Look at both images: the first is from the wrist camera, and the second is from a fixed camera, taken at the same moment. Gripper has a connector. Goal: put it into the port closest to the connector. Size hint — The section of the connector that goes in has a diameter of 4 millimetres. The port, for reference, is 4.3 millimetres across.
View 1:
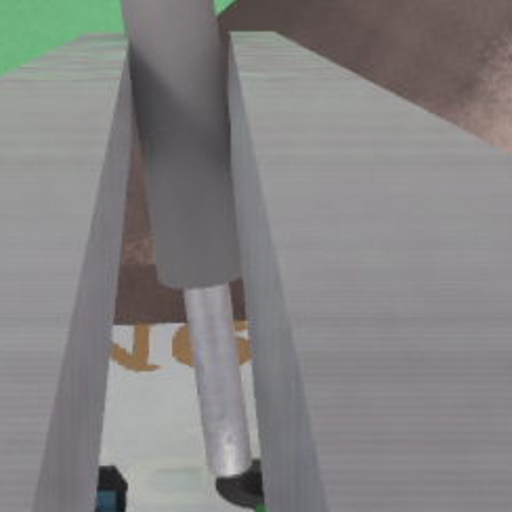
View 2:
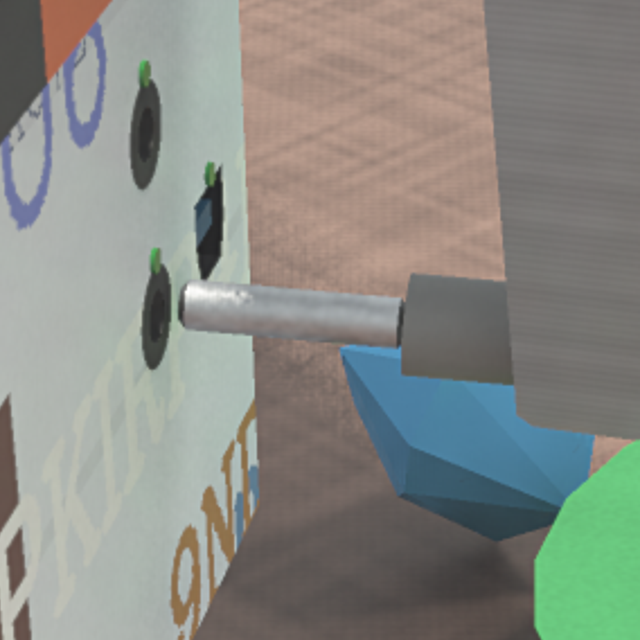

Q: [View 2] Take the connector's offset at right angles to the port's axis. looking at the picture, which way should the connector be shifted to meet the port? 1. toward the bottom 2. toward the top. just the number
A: 1

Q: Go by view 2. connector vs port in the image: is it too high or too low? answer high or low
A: high

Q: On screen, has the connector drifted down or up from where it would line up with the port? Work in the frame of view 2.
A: Up

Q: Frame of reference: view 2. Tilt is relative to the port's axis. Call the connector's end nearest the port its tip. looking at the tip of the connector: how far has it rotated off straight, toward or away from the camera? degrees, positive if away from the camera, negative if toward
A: -7°

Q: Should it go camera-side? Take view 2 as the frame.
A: Yes.

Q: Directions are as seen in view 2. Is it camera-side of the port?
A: No.

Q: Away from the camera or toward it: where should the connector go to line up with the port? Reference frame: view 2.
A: Toward it
